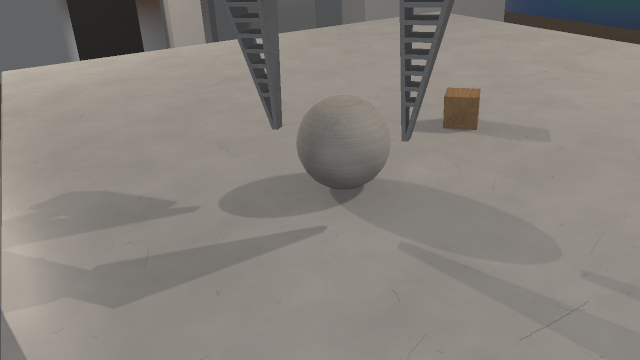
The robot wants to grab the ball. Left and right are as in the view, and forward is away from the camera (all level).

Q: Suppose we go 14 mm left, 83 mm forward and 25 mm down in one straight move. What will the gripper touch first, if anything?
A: The ball
